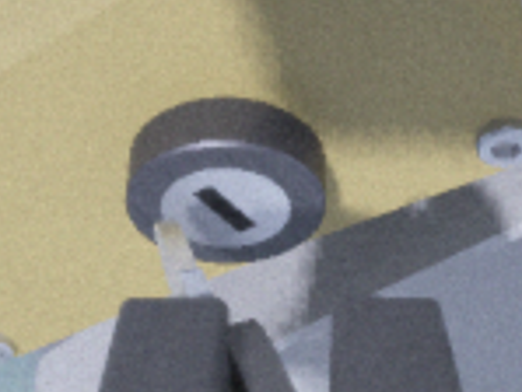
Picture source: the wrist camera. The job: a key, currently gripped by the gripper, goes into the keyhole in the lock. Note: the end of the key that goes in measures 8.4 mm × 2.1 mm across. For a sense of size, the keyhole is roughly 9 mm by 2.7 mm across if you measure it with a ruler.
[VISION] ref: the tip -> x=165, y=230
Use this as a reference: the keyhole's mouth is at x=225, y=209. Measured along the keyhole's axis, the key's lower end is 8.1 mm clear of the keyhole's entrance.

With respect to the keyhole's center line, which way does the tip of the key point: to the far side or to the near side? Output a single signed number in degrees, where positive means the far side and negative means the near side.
20

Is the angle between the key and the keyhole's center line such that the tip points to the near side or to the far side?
Far side

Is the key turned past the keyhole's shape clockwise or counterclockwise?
clockwise

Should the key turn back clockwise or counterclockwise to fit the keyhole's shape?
counterclockwise

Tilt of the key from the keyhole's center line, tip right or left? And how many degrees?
16 degrees left

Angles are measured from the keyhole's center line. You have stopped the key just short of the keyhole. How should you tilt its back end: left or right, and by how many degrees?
Left, 16°

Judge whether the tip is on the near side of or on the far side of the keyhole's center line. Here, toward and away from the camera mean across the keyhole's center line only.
Near side

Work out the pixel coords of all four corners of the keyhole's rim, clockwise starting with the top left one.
x=191, y=193, x=211, y=184, x=258, y=225, x=239, y=232

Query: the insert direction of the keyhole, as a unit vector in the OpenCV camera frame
[0.00, -0.92, 0.40]

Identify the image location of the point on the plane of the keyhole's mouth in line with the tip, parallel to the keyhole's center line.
x=169, y=169

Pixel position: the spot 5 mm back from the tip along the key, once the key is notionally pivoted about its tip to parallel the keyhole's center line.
x=162, y=270
